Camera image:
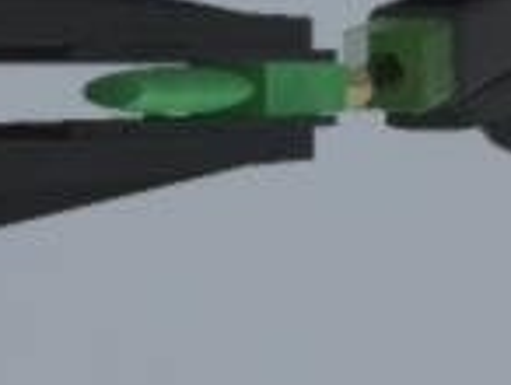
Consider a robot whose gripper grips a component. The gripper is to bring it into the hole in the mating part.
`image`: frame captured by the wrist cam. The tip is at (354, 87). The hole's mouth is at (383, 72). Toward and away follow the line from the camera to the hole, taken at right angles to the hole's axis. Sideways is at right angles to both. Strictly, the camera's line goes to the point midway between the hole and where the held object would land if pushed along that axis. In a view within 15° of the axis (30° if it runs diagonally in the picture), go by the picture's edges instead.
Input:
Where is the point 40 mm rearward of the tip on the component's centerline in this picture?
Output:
(169, 90)
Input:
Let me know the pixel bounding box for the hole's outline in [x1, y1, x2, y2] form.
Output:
[362, 51, 404, 92]
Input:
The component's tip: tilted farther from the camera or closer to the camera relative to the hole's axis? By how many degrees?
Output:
Closer, 1°
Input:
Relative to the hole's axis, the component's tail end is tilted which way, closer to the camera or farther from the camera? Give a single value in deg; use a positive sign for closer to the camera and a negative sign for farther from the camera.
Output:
-1
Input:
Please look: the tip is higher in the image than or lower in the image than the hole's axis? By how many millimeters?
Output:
0.0 mm
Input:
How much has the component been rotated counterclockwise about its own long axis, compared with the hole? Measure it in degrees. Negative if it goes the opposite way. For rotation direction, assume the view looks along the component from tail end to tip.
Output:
+4
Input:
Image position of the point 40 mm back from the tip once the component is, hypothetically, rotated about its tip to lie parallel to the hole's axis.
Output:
(209, 162)
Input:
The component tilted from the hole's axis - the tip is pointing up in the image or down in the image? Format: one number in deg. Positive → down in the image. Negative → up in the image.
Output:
+11
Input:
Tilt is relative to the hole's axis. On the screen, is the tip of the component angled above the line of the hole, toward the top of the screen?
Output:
No
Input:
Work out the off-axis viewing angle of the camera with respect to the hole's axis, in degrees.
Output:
21°
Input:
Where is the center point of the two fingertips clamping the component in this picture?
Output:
(289, 88)
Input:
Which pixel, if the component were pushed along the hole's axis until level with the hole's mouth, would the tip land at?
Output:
(383, 72)
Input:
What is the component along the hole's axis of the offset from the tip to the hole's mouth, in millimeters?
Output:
11.0 mm
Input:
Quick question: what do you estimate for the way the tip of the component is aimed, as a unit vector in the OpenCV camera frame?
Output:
[0.39, 0.02, 0.92]
